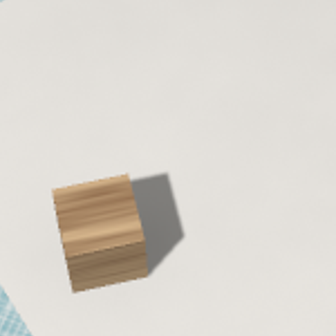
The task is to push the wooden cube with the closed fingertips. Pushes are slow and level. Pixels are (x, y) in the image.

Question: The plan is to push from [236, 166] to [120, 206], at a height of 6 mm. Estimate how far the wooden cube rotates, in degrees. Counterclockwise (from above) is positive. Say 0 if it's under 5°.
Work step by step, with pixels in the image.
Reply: In the image, it goes mostly left.
The center of mass is at [100, 233]. Projected to the push's height, it's at [101, 243].
The push's line passes above the center of mass.
Pushing left, above the center of mass, turns it counterclockwise.
Answer: 34
